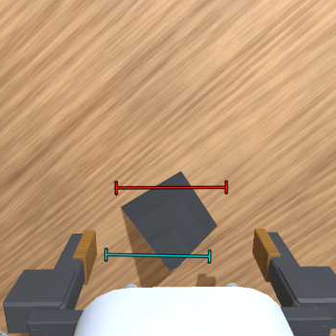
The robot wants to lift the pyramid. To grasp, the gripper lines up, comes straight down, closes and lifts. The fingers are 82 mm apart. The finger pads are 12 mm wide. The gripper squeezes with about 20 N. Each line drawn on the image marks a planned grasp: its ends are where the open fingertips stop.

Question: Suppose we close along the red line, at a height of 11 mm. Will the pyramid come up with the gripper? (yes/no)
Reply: no
